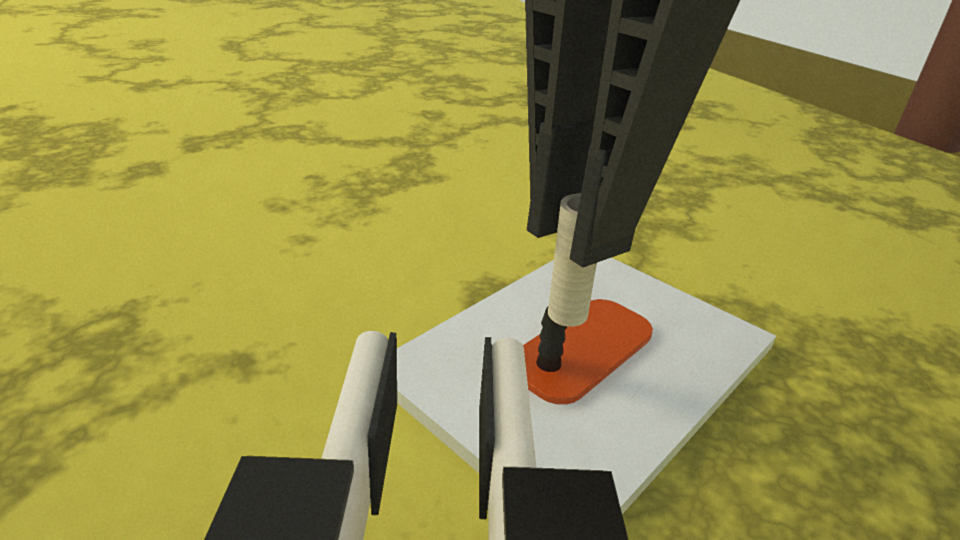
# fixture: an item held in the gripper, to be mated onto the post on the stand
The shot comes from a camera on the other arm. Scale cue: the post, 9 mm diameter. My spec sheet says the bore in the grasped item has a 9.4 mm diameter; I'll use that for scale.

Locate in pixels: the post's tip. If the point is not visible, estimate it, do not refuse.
(556, 310)
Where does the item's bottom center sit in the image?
(567, 313)
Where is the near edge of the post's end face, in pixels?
(555, 317)
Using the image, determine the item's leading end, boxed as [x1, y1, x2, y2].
[547, 301, 587, 327]
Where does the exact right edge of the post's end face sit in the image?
(566, 312)
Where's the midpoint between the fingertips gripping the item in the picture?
(577, 241)
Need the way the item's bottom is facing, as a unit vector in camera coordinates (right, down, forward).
[-0.02, 0.81, 0.59]
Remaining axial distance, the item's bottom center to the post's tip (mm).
2.1 mm
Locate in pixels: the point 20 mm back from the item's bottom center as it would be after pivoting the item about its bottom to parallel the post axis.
(575, 261)
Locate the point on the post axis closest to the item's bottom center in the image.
(556, 305)
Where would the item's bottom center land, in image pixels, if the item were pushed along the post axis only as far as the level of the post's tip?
(566, 318)
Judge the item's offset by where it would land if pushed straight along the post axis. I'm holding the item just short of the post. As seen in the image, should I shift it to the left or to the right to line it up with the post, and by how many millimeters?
To the left, 3.9 mm
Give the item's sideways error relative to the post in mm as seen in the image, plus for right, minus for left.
+3.9 mm
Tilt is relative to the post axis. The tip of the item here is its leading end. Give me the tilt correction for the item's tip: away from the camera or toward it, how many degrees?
Toward the camera, 3°
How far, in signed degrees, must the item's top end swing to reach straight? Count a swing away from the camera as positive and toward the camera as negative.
+3°
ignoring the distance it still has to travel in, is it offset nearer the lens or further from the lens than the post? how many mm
nearer the lens, 3.5 mm
